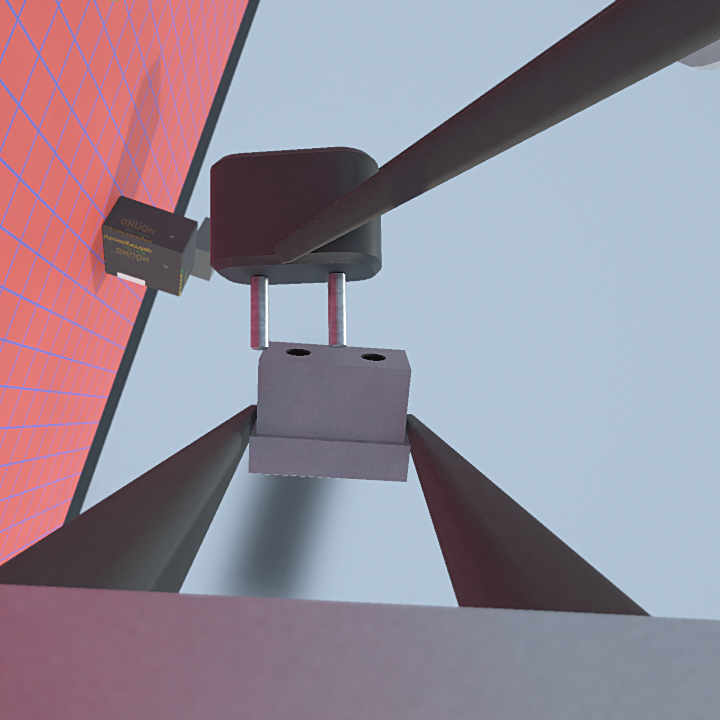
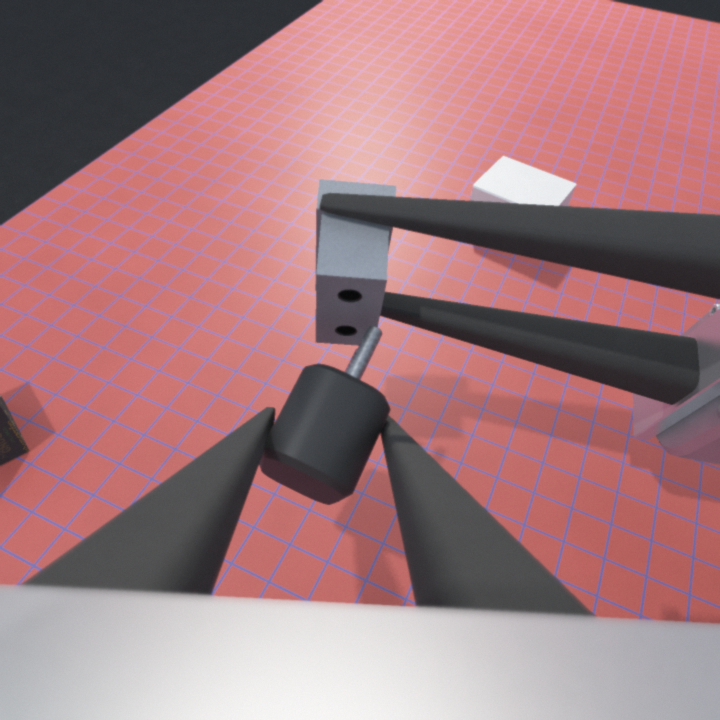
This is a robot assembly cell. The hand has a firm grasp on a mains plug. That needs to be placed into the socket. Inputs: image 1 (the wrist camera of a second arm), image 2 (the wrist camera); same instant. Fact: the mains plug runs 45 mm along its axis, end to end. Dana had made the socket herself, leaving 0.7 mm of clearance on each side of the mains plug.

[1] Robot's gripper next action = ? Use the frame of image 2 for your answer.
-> Swing the mains plug's rear end 22° right and 4° closer to the camera, pivoting on its leading end. Turn it 8° counterclockwise, as seen from its rear end. Shift the mains plug 6.3 mm left and 9.4 mm closer to the camera. Then push it straight in.
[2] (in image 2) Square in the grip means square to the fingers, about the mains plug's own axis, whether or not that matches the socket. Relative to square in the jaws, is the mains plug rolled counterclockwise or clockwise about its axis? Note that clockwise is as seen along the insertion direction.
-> clockwise
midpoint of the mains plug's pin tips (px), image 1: [298, 348]
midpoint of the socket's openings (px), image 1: [336, 354]
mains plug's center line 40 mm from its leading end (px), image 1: [297, 186]
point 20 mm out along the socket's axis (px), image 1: [341, 275]
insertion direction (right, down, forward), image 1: [-0.07, 0.96, 0.28]
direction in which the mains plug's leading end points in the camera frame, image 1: [0.02, 1.00, -0.08]
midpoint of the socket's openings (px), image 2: [347, 314]
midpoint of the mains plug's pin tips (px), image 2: [369, 340]
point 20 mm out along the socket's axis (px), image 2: [343, 381]
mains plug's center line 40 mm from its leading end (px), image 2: [307, 467]
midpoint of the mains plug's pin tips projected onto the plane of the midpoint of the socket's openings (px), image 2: [369, 331]
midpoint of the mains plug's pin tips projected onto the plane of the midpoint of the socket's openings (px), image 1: [297, 360]
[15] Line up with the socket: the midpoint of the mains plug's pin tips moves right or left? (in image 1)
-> right
